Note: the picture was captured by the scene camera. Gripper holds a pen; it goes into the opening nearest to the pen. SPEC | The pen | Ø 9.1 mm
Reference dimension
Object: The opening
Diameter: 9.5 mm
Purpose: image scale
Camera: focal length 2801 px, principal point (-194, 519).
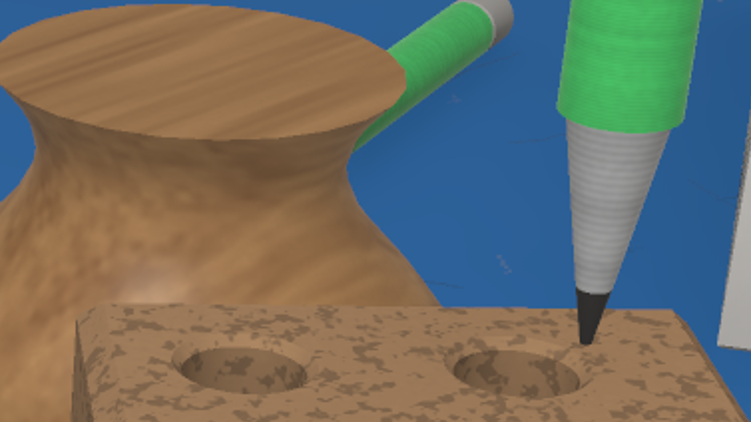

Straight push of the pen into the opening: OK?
Not yet. Shift the pen 4.7 mm left and 2.3 mm to the near side. Then slide it straight in.
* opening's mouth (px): (517, 366)
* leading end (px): (585, 342)
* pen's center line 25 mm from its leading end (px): (632, 26)
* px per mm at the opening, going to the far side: 5.4
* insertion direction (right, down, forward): [0.00, 0.88, 0.47]
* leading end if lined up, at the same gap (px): (520, 347)
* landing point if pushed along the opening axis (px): (582, 361)
